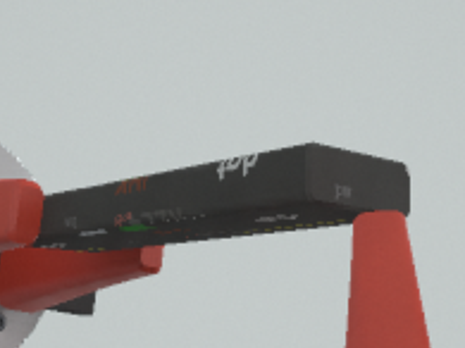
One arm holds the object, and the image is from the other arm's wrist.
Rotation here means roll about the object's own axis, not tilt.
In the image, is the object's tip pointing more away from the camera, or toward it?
toward
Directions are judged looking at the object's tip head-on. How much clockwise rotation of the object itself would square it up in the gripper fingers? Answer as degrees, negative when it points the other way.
+7
